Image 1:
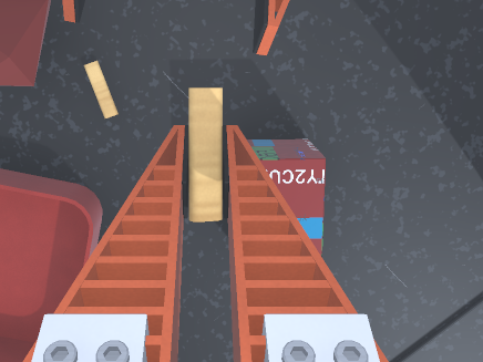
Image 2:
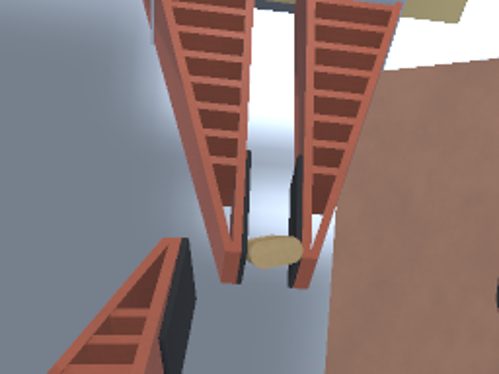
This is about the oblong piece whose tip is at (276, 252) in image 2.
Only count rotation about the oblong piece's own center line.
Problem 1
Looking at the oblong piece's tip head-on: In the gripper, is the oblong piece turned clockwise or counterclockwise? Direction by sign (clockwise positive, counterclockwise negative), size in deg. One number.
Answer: -16
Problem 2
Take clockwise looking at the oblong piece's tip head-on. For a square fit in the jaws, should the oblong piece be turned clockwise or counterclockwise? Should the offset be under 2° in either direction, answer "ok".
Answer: Clockwise
